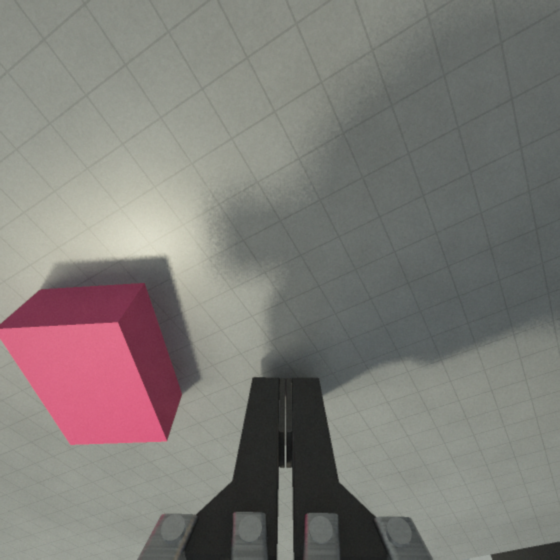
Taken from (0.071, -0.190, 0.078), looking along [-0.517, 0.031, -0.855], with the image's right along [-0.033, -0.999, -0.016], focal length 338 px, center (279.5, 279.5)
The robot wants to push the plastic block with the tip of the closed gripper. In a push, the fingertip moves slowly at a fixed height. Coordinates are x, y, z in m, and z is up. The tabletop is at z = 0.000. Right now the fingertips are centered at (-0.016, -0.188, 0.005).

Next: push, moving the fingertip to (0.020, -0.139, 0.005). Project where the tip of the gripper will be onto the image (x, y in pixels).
(100, 307)

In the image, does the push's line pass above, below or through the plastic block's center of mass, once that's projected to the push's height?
Above it

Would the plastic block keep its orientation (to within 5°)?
No.

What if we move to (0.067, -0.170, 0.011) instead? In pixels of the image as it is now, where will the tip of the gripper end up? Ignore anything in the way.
(176, 107)

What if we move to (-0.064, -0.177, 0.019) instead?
(260, 519)
